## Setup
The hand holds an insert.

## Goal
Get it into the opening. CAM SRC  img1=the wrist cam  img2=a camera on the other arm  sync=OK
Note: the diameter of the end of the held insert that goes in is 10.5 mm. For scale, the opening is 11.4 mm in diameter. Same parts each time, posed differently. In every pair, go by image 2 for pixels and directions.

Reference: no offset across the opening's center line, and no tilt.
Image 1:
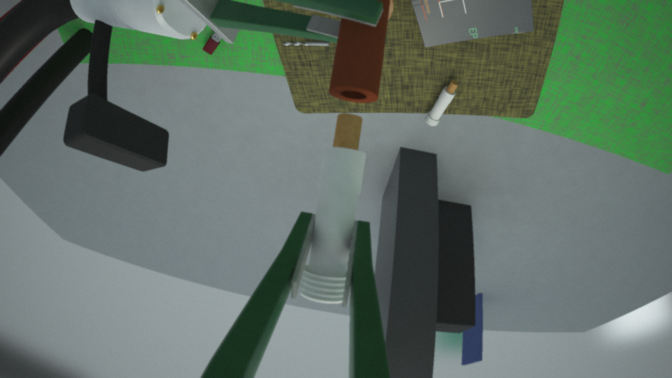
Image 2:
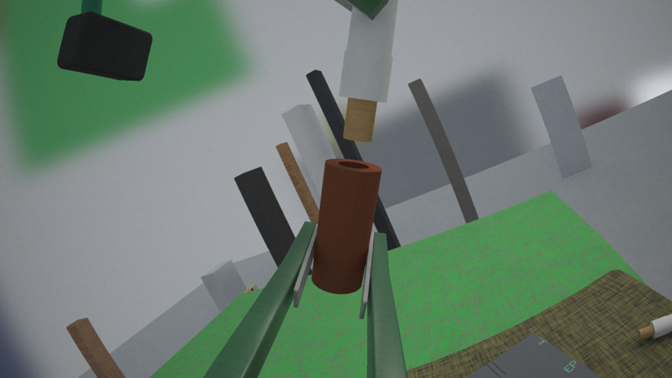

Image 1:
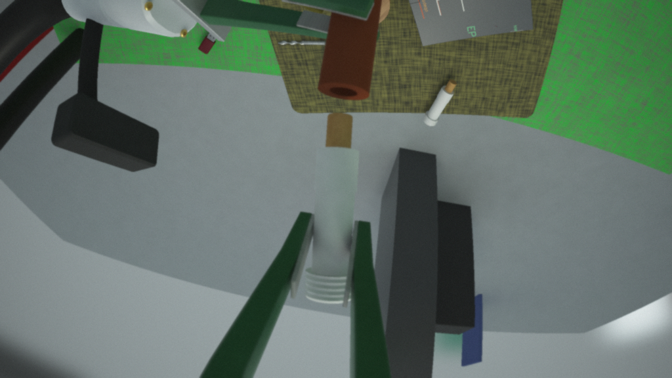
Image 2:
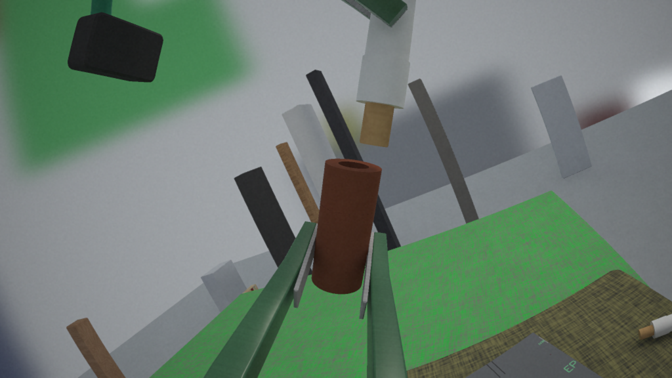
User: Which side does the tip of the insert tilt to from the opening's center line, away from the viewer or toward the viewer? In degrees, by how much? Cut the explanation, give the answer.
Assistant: 5° toward
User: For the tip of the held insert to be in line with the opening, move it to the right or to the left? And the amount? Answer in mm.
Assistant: 6.1 mm left
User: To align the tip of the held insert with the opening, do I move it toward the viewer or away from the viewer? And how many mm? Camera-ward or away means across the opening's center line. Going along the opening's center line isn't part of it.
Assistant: 1.3 mm away
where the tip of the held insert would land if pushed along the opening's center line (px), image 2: (370, 168)
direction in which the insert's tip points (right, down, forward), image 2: [-0.14, 0.97, 0.18]

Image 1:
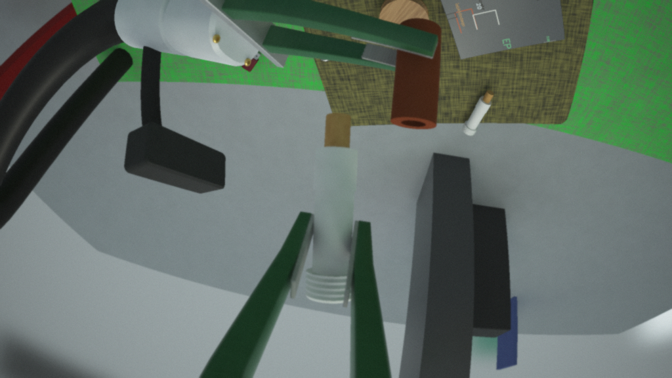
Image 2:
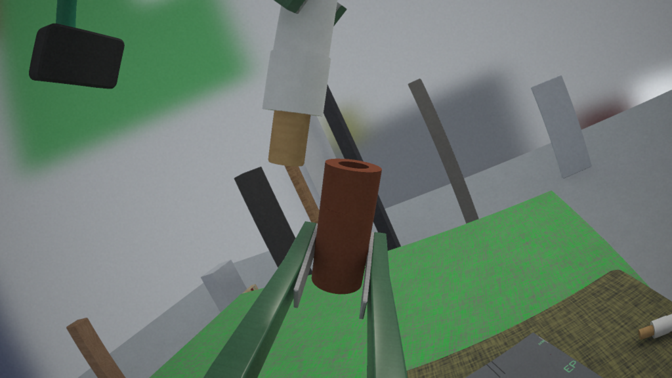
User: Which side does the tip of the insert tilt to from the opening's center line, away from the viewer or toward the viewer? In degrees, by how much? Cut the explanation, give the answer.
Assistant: 4° toward
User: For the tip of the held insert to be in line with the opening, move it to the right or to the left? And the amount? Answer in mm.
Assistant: 21.7 mm right
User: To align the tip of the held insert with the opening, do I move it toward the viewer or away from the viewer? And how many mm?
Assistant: 27.0 mm away
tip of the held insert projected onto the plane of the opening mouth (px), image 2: (284, 174)
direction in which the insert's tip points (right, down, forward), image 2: [-0.14, 0.97, 0.19]

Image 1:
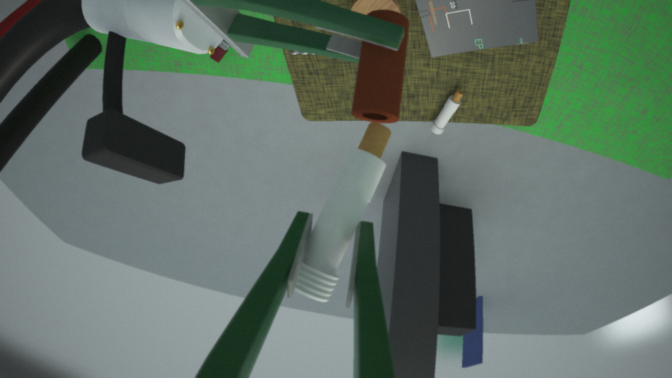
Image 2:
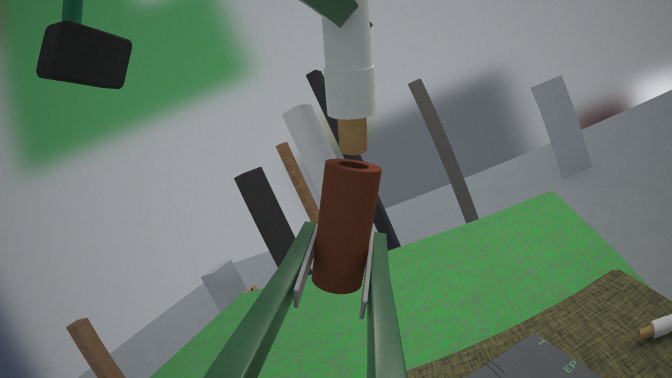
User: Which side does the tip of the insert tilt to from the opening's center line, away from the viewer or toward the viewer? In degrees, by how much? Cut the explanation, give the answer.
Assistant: 14° away
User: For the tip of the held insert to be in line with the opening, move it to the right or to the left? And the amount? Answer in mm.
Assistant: 0.8 mm right
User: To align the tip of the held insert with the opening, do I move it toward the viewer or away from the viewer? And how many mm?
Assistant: 3.2 mm toward
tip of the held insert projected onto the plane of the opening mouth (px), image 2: (351, 163)
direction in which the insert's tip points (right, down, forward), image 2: [0.07, 0.87, 0.48]

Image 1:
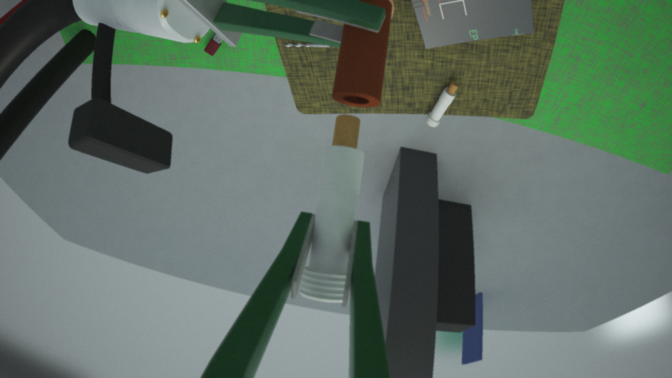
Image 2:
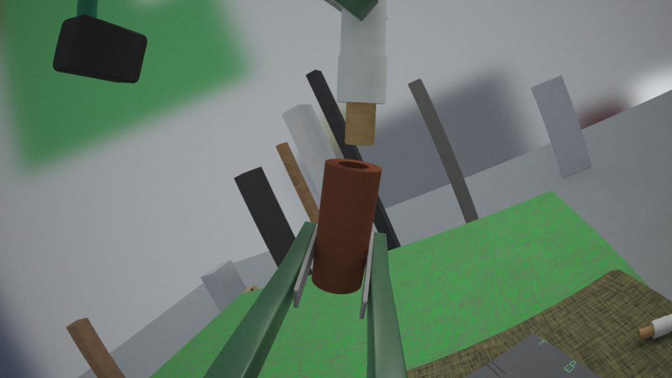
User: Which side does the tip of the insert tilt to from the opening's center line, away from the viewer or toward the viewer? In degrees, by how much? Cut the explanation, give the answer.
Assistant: 2° toward
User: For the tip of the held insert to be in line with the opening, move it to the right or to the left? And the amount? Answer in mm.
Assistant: 1.1 mm left
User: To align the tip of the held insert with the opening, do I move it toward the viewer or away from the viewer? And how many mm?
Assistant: 2.4 mm away
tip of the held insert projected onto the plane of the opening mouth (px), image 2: (356, 166)
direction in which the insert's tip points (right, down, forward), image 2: [-0.03, 0.97, 0.22]

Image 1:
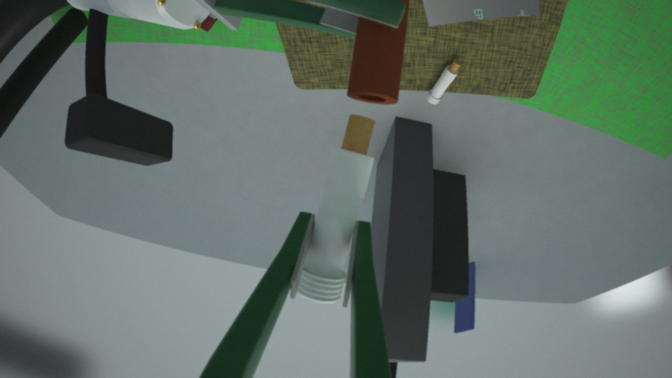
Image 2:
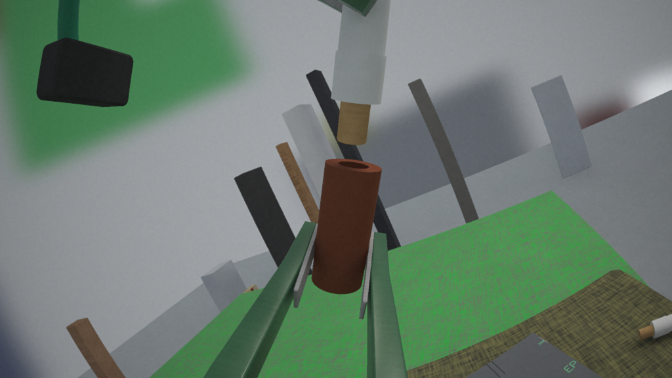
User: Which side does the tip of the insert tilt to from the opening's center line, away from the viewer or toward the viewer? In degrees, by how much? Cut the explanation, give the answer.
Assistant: 6° away
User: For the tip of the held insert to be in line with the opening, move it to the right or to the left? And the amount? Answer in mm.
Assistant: 2.0 mm right
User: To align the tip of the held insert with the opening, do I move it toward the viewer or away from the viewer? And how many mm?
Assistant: 2.5 mm away
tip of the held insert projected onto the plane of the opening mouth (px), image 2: (348, 165)
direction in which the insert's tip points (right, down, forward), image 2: [-0.10, 0.93, 0.36]
